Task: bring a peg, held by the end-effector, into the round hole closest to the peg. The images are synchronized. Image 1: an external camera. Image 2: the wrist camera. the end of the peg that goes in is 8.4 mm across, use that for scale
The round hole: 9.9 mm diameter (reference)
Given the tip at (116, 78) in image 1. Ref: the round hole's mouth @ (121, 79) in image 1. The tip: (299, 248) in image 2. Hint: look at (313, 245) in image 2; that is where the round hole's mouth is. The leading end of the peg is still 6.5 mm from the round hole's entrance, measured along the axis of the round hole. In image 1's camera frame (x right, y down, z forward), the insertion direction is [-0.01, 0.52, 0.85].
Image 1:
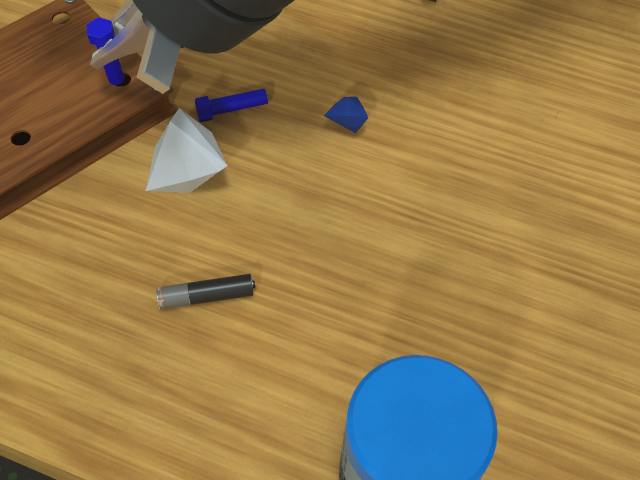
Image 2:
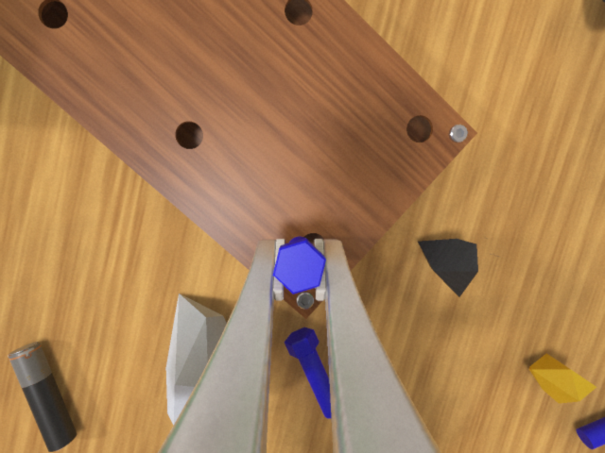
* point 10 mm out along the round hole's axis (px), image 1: (118, 66)
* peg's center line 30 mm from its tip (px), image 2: (299, 262)
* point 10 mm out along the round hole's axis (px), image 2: (315, 250)
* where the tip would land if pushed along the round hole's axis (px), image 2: (298, 245)
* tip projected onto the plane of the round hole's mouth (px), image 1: (118, 87)
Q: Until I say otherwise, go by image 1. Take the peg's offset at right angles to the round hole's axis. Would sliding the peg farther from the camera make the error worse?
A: No
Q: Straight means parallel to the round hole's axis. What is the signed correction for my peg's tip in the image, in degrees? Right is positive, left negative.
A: -3°
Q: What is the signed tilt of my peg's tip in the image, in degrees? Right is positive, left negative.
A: 3°
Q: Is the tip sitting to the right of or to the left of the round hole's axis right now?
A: left
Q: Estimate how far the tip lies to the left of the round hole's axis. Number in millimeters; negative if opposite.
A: 2
